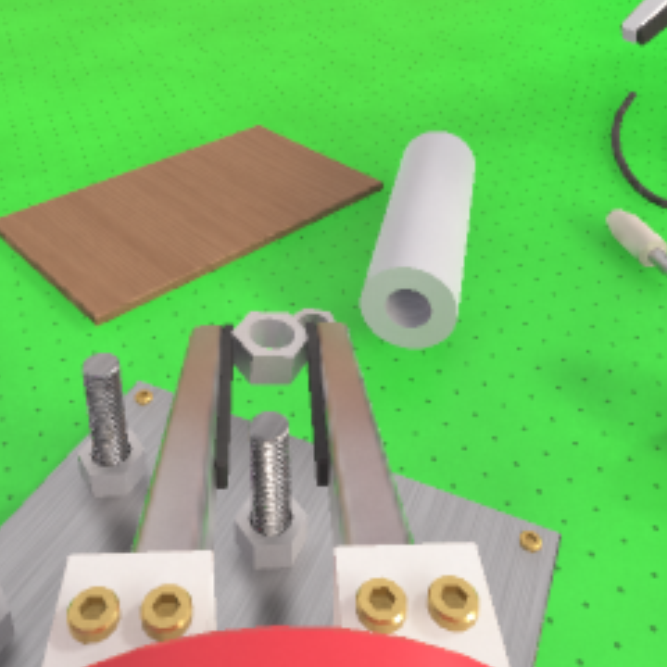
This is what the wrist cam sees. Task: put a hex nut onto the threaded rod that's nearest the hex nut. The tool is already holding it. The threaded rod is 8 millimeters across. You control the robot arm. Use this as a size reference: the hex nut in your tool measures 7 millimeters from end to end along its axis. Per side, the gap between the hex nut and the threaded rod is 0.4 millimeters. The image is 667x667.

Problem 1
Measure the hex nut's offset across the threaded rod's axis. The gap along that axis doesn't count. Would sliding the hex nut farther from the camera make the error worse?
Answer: Yes
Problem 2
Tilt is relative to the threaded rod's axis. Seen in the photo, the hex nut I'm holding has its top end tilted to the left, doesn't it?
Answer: No
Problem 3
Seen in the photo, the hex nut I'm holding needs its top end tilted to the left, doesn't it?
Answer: Yes
